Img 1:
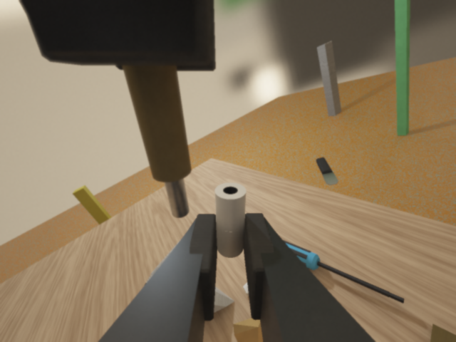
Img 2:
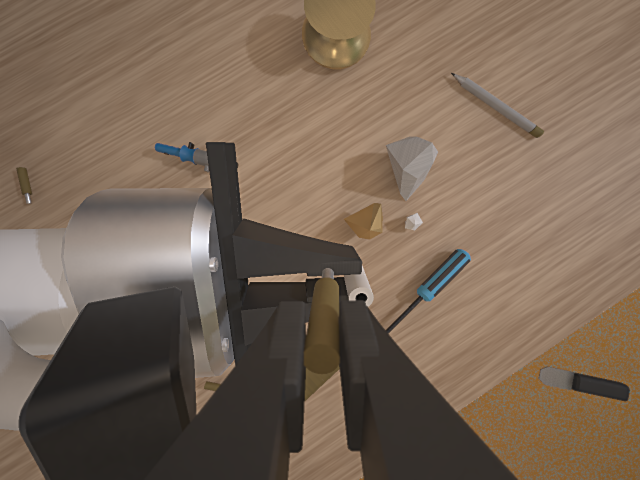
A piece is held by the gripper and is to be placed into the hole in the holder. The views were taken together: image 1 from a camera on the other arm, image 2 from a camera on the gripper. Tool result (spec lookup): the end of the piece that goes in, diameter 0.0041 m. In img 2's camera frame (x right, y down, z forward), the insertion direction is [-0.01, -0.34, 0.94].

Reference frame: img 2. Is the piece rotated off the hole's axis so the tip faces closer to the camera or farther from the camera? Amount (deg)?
farther, 2°
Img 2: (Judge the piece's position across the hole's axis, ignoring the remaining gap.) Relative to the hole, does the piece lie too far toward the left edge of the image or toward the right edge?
It lies too far toward the left edge.
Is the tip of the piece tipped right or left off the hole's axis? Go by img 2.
right
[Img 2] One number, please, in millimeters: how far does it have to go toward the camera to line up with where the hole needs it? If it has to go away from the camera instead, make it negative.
-15 mm
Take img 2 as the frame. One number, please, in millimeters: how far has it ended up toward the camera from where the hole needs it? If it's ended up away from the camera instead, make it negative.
+15 mm
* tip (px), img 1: [180, 212]
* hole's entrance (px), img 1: [230, 190]
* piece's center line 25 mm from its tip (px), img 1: [157, 102]
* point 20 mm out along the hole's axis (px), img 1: [230, 125]
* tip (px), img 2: [327, 272]
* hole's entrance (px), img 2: [361, 298]
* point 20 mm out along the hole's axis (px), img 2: [371, 333]
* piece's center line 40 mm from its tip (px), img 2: [321, 354]
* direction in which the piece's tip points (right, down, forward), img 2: [0.06, -0.31, 0.95]
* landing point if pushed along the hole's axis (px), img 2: [327, 270]
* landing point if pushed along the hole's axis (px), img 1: [181, 219]
